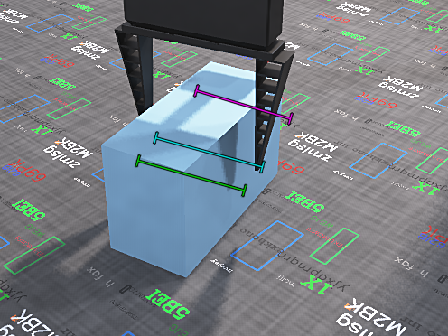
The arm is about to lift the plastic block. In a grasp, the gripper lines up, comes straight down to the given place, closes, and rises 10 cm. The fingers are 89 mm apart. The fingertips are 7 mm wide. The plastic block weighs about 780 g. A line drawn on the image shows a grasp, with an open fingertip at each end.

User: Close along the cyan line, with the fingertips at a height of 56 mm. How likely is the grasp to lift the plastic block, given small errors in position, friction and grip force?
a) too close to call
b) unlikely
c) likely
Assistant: c
